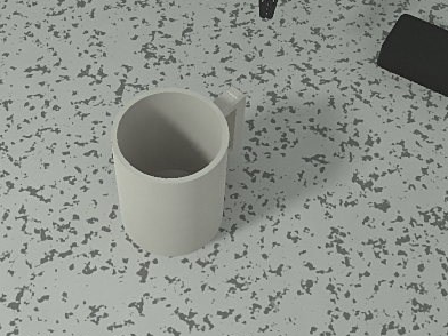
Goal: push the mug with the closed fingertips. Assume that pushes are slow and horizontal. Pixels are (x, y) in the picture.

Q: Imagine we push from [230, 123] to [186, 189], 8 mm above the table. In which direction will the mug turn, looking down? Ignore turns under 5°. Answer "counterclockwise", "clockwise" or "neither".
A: neither
